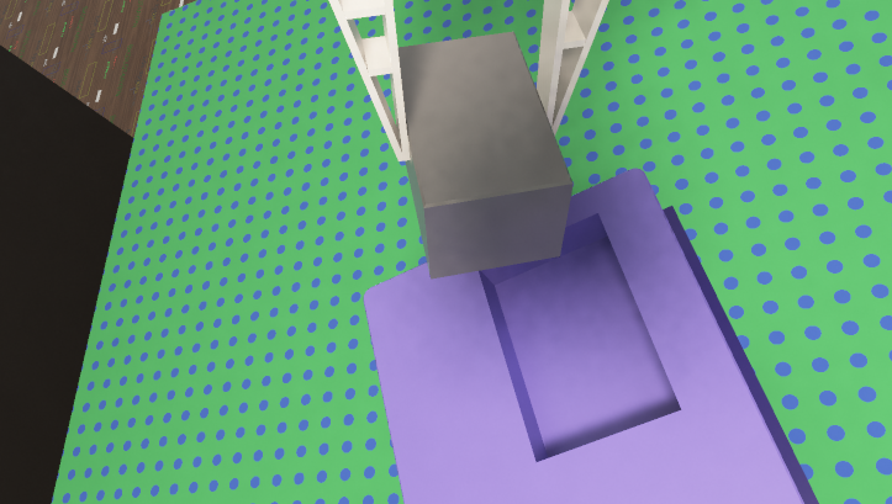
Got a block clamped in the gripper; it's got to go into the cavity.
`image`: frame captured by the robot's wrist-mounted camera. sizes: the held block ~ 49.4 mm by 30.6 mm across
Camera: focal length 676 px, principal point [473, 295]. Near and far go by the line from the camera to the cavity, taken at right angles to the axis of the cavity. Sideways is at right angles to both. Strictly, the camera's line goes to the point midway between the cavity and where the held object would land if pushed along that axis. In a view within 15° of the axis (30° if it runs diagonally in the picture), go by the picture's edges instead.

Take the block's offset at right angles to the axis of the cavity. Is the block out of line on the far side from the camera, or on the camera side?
On the far side from the camera, 42.2 mm.
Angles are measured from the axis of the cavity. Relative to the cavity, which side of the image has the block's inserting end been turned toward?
Left
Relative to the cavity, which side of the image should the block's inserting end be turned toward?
Right
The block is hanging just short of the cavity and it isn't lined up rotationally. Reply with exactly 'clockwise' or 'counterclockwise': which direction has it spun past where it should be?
clockwise
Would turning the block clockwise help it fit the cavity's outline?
No.
